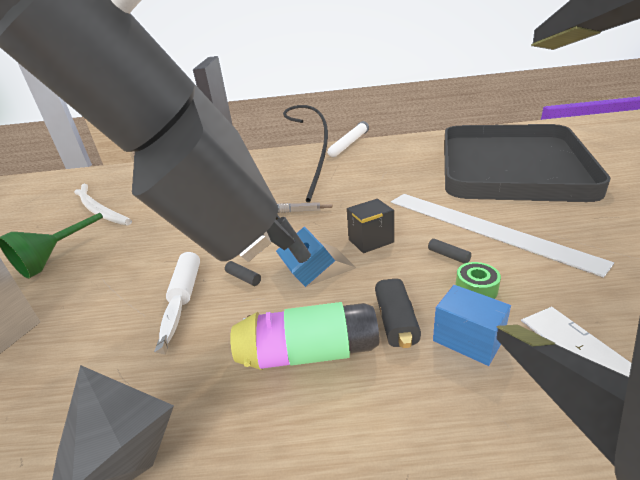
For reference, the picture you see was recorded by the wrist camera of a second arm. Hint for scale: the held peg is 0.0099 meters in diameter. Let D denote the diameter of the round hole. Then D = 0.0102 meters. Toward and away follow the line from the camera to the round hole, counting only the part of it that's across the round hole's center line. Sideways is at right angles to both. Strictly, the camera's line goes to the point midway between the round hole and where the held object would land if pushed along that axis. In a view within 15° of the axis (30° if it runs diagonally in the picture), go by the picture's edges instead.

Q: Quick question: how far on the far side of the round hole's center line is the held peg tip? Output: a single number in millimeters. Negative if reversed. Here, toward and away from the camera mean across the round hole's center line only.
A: -26
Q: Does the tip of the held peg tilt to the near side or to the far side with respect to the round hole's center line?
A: near side
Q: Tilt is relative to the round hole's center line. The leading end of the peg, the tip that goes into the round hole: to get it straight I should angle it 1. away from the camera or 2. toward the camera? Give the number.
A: 1
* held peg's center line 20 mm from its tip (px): [288, 235]
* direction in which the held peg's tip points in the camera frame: [0.51, 0.76, 0.42]
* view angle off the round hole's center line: 52°
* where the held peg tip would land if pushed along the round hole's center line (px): [314, 269]
